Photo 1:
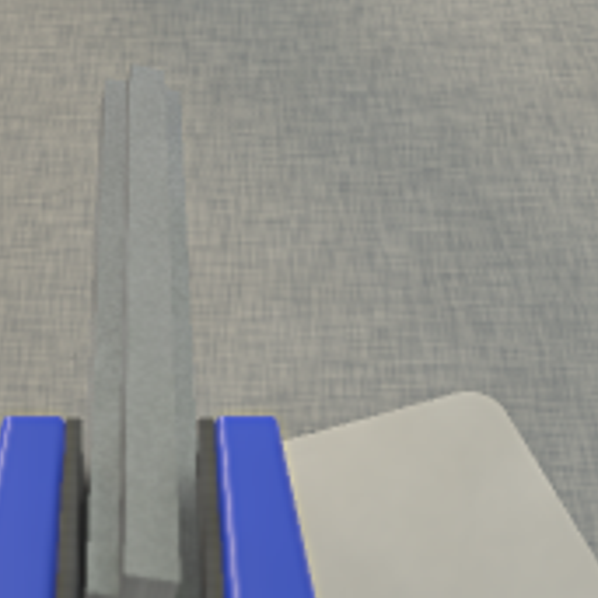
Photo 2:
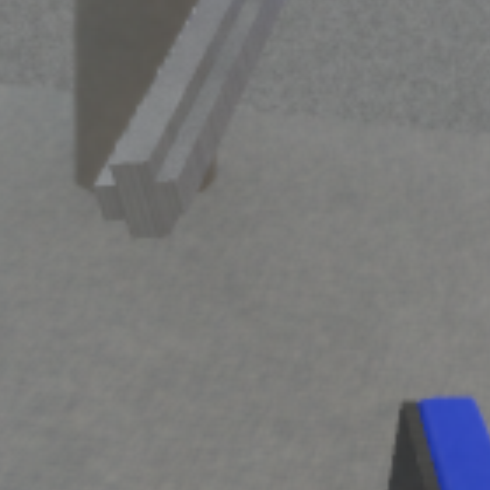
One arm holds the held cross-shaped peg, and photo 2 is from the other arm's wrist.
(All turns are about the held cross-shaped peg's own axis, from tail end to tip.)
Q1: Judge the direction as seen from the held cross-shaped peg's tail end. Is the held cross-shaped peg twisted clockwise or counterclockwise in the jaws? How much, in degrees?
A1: 11.7° clockwise

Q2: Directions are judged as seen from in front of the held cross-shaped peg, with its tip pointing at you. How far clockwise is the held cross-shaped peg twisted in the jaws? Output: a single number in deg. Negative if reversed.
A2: -11.7

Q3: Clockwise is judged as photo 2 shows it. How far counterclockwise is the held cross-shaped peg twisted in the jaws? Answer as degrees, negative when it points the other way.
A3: 11.7
